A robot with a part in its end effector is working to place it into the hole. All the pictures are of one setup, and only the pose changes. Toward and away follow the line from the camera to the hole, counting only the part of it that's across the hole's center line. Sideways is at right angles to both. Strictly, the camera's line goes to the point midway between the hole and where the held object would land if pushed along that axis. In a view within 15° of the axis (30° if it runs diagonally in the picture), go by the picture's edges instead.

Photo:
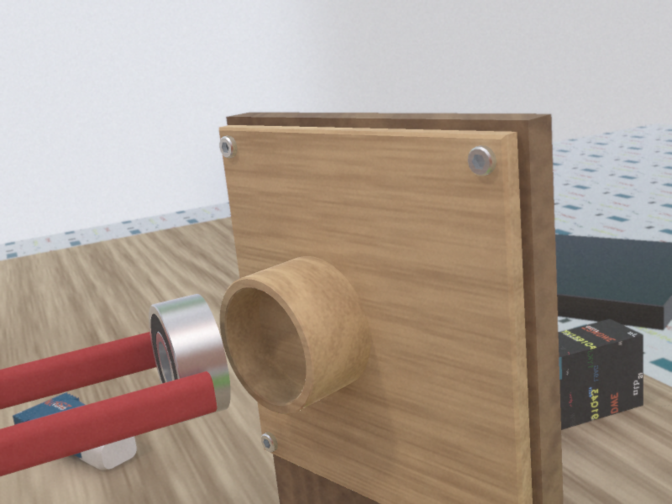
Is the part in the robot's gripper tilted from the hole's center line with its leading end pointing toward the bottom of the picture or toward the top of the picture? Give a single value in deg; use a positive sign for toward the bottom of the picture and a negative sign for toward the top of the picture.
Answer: 8

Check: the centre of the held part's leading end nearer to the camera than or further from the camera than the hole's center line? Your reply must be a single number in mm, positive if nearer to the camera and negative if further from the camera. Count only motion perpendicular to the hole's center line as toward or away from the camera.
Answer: -10.3

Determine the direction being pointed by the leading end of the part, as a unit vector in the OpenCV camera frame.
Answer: [0.90, -0.21, 0.39]

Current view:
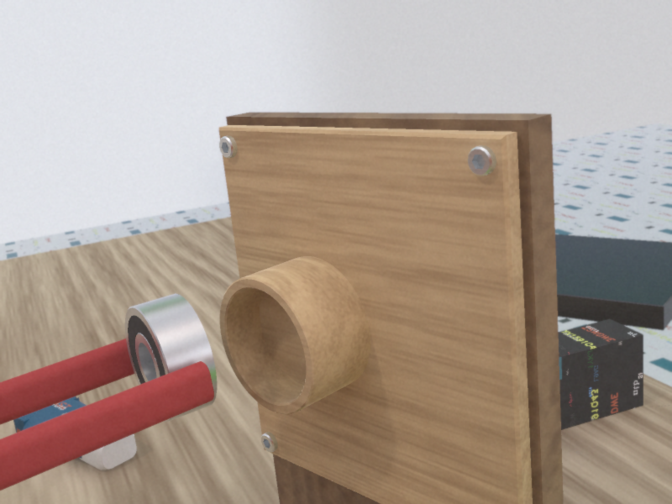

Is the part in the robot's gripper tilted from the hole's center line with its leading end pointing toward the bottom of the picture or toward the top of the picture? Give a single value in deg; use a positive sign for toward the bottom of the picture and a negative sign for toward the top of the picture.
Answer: 4

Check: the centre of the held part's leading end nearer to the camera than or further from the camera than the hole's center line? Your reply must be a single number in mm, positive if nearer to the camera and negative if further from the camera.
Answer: -15.9

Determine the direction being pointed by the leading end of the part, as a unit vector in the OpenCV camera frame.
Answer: [0.83, -0.25, 0.50]

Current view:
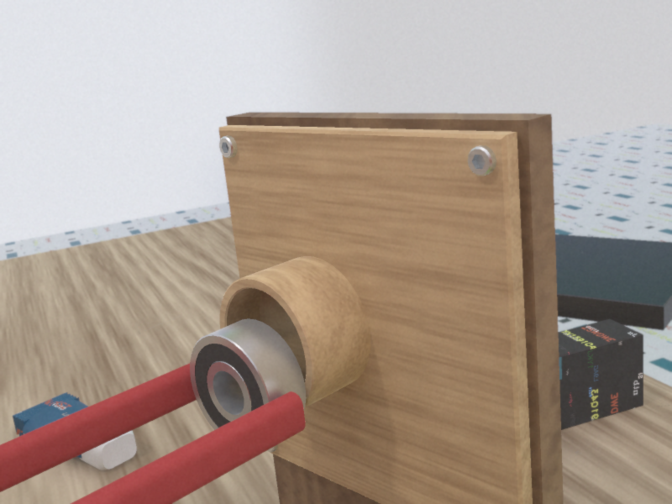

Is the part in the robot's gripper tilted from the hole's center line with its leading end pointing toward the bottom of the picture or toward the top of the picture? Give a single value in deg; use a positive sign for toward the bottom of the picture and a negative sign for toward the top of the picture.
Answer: -1

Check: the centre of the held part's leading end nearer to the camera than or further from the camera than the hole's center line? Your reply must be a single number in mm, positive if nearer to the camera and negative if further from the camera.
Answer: -4.1

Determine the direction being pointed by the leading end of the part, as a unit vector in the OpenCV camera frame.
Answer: [0.67, -0.27, 0.70]
